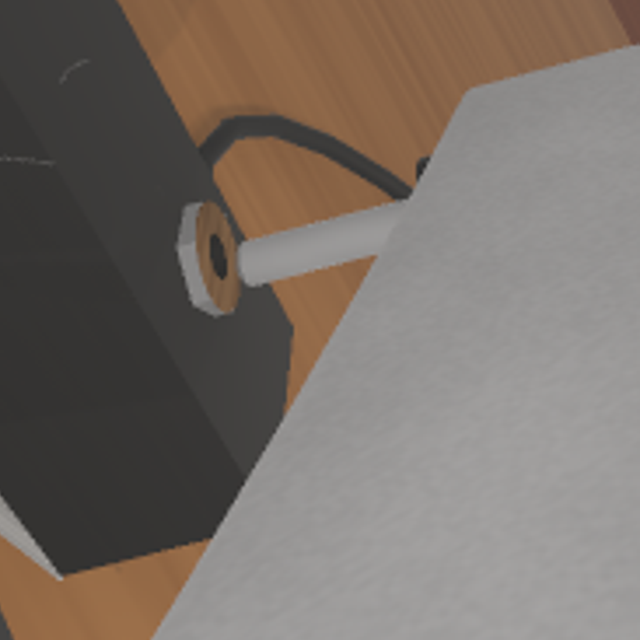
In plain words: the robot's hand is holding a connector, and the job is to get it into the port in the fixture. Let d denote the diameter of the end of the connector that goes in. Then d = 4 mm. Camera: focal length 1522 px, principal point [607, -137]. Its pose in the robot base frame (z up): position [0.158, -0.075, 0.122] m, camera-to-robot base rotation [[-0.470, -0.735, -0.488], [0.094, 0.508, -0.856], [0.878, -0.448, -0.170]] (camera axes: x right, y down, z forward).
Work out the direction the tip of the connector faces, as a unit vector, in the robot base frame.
[0.23, 0.00, -0.97]

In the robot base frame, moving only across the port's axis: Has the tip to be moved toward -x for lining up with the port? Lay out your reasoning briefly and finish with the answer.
Move toward the bottom of the picture ≈ -1.3 mm, along [-0.73, 0.67, -0.18]
Move away from the viewer ≈ 0.0 mm, along [-0.65, -0.75, -0.16]
x: -1.3 × -0.73 + 0.0 × -0.65 = 0.9 mm
Answer: no

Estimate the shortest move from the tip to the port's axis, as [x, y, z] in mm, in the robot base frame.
[1.0, -0.9, 0.2]

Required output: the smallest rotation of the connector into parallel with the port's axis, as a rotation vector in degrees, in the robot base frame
[0, 0, 0]

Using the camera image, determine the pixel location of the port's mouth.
[217, 256]

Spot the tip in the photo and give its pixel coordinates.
[241, 265]

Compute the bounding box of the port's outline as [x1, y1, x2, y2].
[208, 233, 227, 280]

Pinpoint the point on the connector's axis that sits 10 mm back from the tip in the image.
[348, 237]

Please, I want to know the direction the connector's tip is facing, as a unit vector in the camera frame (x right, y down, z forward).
[-0.96, 0.26, 0.05]

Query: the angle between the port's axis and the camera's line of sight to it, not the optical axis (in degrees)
70°

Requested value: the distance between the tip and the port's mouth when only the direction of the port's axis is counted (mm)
1.9 mm

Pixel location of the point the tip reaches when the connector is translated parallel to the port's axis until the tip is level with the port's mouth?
[220, 271]
